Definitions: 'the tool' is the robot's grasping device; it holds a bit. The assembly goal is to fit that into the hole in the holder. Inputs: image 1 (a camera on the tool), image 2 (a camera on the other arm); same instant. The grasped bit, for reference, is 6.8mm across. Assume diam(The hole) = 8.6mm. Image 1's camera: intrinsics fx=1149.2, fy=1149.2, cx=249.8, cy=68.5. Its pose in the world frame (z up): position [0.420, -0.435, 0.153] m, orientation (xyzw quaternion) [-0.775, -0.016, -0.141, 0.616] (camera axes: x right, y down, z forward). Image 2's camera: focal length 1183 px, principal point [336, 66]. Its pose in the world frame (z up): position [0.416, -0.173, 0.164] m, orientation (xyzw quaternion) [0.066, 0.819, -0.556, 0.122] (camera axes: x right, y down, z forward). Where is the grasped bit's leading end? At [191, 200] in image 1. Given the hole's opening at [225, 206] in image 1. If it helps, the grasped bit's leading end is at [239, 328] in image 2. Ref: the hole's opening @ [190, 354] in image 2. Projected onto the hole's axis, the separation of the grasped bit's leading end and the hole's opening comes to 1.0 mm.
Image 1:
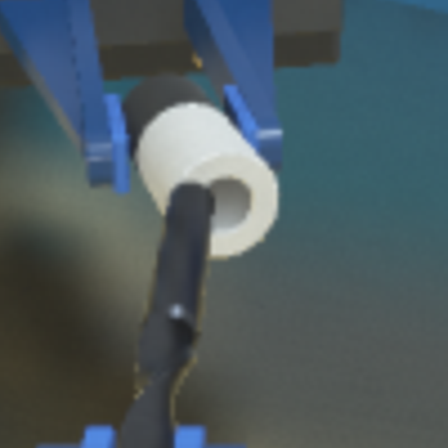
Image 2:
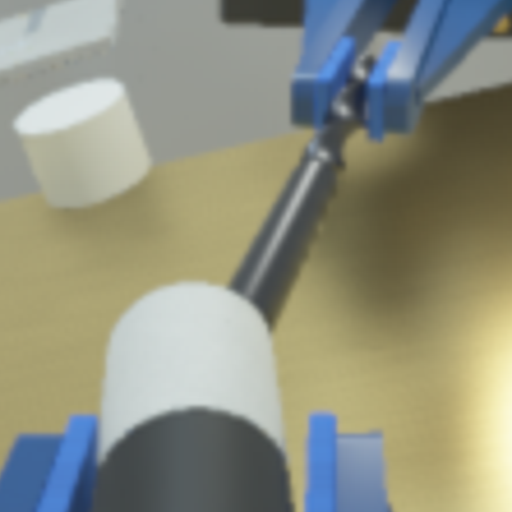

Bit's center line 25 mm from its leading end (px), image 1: [178, 282]
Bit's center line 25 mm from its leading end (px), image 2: [293, 223]
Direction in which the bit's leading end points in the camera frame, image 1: [0.02, -0.30, 0.95]
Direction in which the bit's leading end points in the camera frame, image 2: [-0.19, 0.32, -0.93]
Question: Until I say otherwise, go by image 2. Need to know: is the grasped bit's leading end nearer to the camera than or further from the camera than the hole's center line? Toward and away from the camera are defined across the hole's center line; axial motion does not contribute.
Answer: Nearer
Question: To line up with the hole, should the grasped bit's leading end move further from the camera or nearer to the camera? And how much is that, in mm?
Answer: 2.0 mm further
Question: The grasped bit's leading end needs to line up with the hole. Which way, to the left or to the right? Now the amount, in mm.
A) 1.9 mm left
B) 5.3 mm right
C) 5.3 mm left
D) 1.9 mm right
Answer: C
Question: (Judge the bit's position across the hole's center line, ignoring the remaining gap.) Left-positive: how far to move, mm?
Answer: 5.3 mm
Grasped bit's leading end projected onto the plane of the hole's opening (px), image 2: [240, 333]
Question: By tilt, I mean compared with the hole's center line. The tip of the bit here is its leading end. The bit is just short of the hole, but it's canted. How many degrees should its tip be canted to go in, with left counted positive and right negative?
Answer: -18°
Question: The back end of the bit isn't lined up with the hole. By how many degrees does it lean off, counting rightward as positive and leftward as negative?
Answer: +18°
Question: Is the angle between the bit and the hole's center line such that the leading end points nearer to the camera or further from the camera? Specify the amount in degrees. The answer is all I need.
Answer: 1° further
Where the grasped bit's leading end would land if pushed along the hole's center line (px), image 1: [190, 198]
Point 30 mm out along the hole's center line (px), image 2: [188, 228]
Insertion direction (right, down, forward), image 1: [-0.30, -0.29, 0.91]
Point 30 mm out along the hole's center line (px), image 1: [292, 302]
